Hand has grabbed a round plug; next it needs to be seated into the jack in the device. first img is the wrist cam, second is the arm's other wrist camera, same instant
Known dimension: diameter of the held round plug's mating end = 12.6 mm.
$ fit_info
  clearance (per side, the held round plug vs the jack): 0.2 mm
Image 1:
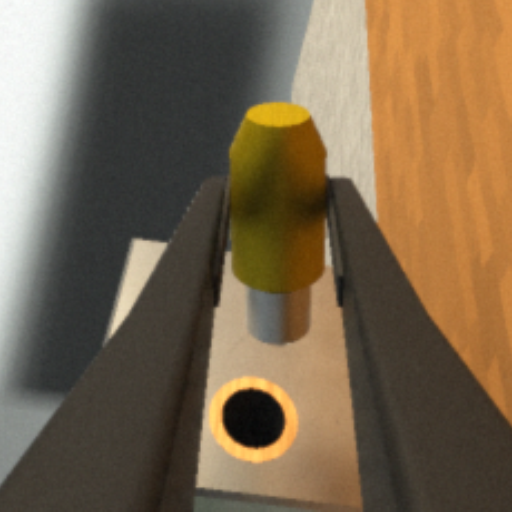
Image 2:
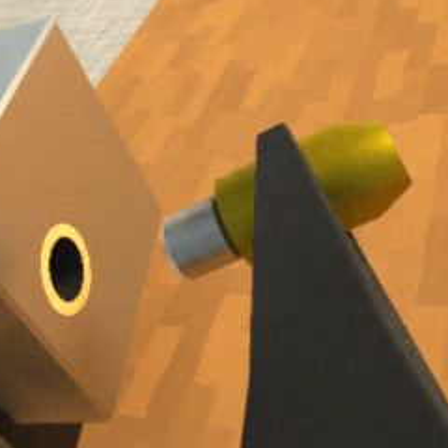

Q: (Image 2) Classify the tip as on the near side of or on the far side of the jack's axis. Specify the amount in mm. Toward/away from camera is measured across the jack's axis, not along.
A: 3 mm to the far side

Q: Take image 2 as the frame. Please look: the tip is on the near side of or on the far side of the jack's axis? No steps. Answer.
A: far side

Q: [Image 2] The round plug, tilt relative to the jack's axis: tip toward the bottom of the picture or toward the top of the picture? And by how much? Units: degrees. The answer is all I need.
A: 15° down

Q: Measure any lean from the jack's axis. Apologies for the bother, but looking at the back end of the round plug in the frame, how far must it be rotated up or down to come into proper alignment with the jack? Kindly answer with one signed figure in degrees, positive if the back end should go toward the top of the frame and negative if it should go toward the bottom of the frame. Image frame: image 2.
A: -15°

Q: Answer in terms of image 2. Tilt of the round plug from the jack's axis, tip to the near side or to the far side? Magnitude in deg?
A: 1° to the near side

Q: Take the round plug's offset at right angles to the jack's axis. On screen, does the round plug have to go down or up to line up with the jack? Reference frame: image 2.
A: Down

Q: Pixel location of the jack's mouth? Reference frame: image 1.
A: (253, 417)

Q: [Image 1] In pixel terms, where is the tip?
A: (278, 330)

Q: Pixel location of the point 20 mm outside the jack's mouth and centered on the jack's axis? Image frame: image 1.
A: (269, 346)

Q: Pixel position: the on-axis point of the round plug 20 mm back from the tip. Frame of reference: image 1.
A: (278, 235)

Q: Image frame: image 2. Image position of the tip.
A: (171, 251)

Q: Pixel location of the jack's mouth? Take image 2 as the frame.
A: (67, 268)

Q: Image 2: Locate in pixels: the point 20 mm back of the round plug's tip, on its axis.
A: (267, 209)

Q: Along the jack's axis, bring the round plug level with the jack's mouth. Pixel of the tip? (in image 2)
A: (73, 264)

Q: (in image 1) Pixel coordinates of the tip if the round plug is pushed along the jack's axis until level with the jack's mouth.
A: (260, 408)

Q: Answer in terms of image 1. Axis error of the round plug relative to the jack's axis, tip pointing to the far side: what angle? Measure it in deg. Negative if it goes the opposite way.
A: -11

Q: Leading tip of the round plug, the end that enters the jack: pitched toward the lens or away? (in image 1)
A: Toward the lens

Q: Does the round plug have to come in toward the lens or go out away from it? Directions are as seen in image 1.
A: in

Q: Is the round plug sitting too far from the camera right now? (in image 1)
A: Yes
